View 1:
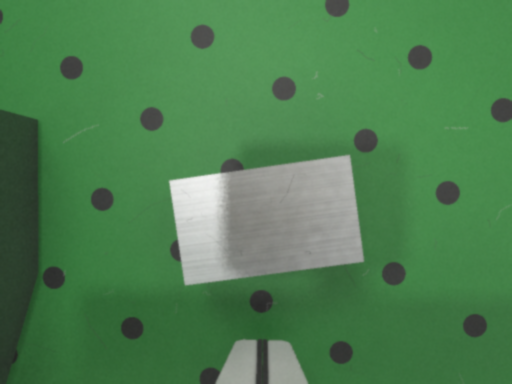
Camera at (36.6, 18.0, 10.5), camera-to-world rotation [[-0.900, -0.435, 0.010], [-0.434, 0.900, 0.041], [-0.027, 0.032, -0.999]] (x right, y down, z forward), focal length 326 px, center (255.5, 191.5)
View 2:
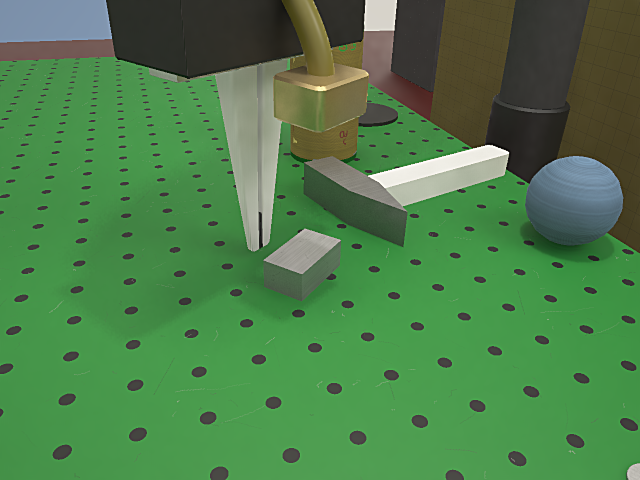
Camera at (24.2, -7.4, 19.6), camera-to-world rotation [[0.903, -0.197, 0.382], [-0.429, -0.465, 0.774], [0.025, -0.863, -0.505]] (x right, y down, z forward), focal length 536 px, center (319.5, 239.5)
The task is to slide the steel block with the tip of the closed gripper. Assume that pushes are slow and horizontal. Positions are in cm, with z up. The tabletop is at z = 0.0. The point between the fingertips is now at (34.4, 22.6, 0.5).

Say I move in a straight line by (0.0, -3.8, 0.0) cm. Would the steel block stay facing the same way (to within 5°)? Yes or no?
No

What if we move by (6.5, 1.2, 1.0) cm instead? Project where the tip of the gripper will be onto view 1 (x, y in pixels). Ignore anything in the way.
(38, 299)
